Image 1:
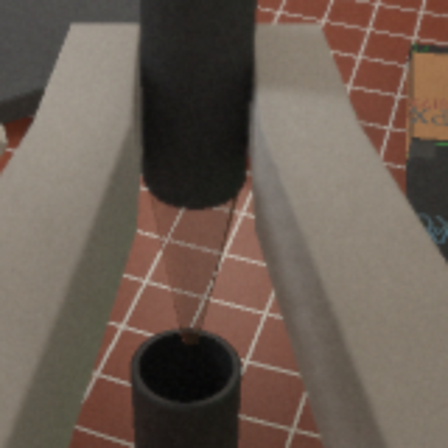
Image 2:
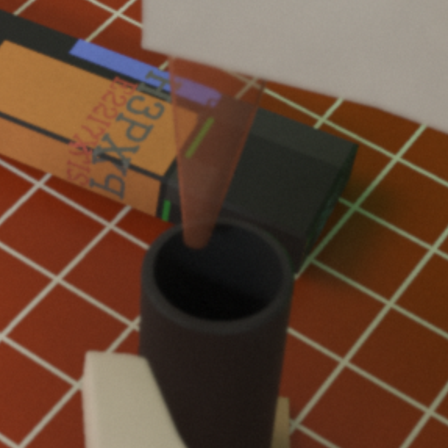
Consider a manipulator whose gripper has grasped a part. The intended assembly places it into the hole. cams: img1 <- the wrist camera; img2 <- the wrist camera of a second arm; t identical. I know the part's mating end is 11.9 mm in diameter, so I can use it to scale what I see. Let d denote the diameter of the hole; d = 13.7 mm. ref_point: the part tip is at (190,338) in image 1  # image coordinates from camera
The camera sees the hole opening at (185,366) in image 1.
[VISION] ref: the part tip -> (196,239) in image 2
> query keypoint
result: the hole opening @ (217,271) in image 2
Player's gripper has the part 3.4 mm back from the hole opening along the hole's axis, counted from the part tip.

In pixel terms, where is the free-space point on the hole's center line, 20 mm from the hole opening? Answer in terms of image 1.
(184,275)

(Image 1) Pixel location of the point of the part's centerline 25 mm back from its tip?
(193,221)

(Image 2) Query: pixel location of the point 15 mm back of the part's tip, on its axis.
(209,137)

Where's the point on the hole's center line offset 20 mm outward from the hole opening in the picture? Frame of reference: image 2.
(229,136)

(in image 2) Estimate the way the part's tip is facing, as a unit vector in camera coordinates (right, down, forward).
[0.00, 0.68, 0.74]

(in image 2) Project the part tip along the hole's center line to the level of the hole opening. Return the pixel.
(194,261)

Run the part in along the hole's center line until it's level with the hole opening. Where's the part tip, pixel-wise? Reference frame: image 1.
(190,353)

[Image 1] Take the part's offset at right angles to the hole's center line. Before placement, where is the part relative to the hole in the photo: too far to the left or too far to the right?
It's too far to the right.

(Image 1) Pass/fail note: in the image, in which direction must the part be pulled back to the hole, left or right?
Left

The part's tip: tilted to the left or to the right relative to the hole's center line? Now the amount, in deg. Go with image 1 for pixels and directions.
1.0° left

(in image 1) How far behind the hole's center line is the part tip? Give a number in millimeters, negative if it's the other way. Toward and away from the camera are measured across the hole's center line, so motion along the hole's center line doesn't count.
2.6

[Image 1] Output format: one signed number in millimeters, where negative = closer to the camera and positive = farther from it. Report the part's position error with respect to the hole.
2.6

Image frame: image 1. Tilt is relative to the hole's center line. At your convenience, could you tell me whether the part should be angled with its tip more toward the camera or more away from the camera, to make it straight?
Toward

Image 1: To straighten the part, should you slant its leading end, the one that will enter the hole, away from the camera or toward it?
toward
